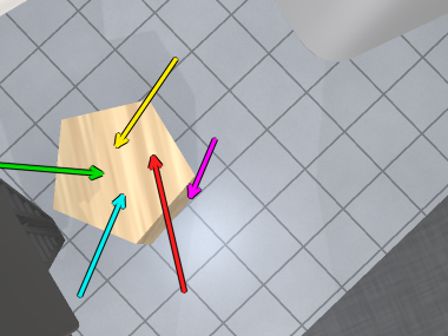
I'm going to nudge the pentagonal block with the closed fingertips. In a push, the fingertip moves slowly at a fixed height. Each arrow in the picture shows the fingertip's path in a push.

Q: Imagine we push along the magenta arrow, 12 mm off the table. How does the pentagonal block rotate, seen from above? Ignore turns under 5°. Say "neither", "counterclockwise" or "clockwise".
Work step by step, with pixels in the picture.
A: The push goes from (214, 139) to (190, 196).
In the picture, it goes mostly down.
The center of mass is at (129, 177). Projected to the push's height, it's at (132, 180).
The push's line passes right of the center of mass.
Pushing down, right of the center of mass, turns it clockwise.
Answer: clockwise
